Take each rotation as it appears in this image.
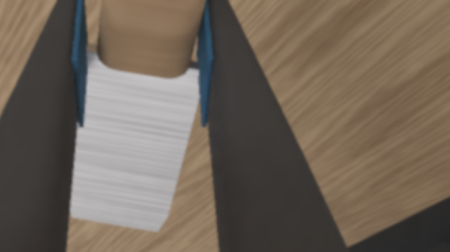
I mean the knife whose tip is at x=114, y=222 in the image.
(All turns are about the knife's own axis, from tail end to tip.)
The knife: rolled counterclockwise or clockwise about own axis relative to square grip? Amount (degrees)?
7° clockwise
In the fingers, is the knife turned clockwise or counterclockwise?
Clockwise
